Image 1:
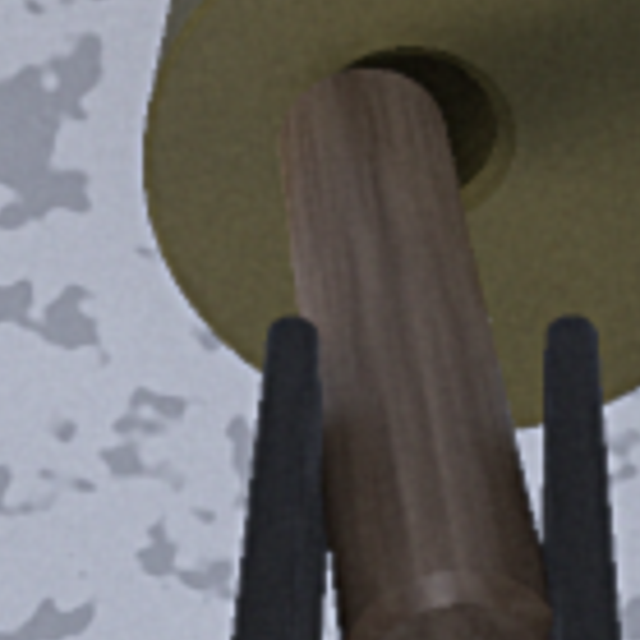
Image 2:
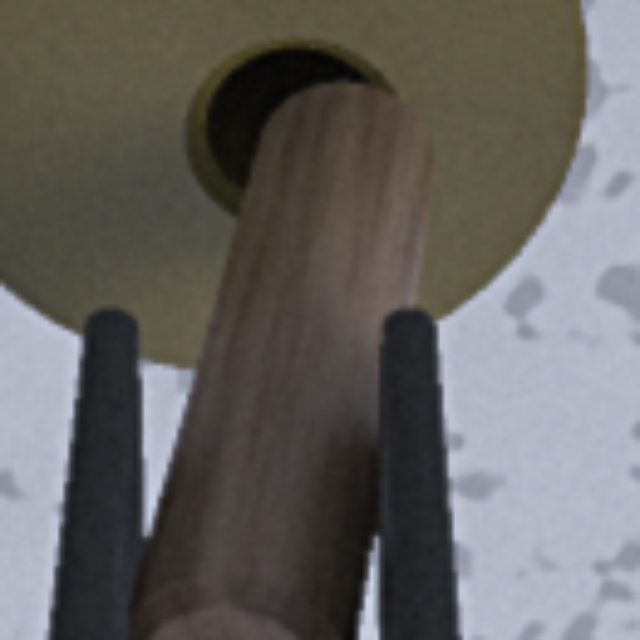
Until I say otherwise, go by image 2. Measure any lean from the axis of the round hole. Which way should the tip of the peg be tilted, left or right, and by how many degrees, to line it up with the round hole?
Left, 7 degrees
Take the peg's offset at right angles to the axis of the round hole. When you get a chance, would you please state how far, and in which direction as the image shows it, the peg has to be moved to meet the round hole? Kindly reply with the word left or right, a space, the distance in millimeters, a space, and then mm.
left 4 mm
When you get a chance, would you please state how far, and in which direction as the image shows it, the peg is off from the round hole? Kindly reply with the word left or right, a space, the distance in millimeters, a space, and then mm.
right 4 mm
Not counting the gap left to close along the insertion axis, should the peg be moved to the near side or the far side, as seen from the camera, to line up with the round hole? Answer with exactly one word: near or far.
near
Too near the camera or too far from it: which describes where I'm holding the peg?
Too far from it.
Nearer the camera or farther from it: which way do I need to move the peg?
Nearer the camera.
